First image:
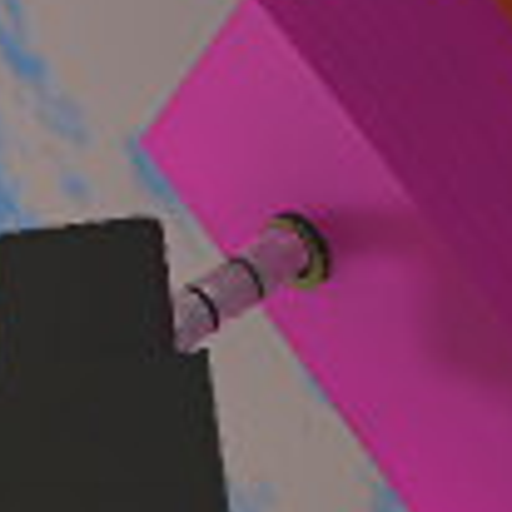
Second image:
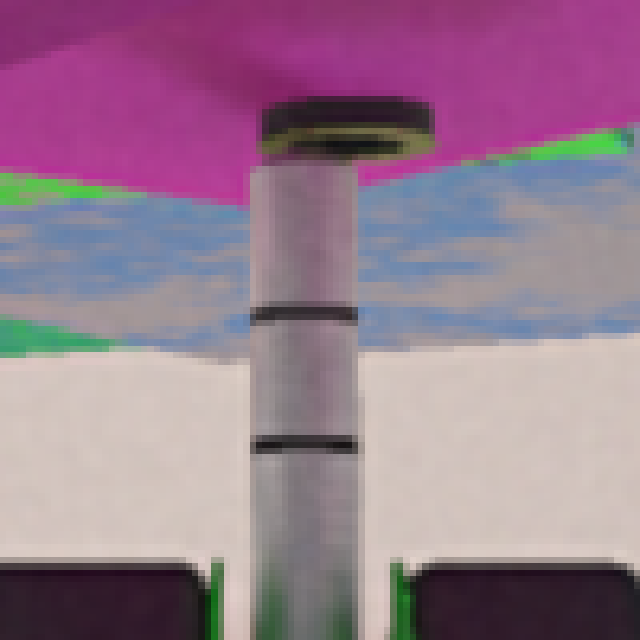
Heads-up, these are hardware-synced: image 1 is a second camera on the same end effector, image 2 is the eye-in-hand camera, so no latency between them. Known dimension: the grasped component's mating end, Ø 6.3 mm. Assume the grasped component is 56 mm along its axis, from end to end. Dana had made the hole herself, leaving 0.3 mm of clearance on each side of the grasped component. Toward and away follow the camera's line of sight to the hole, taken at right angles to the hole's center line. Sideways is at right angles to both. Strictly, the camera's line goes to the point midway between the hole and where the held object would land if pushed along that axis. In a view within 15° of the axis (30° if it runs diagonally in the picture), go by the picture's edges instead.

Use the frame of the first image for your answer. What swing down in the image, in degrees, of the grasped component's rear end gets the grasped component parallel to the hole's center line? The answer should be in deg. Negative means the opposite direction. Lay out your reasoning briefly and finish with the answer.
Tip at (293, 245)
10 mm back along its center line: (238, 283)
If it were straight, that would be at (238, 283)
The difference has a component of 0.0 px down in the image
At about 8.3 px/mm, that's 0.0 / 8.3 = 0.0 mm
Its rear end leans asin(0.0 / 10) = 0° that way
Answer: 0

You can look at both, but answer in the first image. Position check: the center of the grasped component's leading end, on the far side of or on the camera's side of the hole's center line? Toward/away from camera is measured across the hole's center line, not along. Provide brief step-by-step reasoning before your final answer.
The first image: tip at (293, 245), hole at (290, 254)
The second image: tip at (303, 158), hole at (347, 146)
Let g be the gap along the axis, d the offset away from the first image's camera, and s the offset downward in the first image
s ≈ -0.7 mm
In the first image it looks -0.9 mm out along the axis: 0.81 g + 0.59 d = -0.9
In the second image it looks -2.5 mm across the axis (right is positive): 0.68 d + 0.73 s = -2.5
Solving: g = 1.0 mm, d = -2.9 mm
Answer: Camera's side

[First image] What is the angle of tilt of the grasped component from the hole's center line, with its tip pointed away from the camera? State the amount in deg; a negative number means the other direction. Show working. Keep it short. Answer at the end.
If it were straight, the grasped component would be seen about 54° from end-on
It's seen about 54° from end-on
Its rear end leans 54 - 54 = 0°
Answer: 0

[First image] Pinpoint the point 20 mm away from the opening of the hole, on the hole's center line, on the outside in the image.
(177, 331)

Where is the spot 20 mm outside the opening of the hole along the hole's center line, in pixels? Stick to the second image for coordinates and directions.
(349, 485)

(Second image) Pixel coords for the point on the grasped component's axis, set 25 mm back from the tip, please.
(305, 588)

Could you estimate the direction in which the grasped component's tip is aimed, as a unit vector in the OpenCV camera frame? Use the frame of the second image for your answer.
[0.01, -0.99, 0.12]

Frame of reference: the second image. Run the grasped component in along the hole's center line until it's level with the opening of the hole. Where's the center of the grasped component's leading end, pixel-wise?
(303, 140)

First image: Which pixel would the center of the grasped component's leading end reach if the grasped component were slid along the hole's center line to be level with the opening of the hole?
(299, 242)

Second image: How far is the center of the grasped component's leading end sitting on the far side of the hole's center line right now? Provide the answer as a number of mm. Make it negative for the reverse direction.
-1.6

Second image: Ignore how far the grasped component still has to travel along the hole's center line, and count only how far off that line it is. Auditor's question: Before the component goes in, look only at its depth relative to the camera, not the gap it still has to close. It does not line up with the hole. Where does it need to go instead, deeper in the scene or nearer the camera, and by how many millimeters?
Deeper in the scene, 1.6 mm
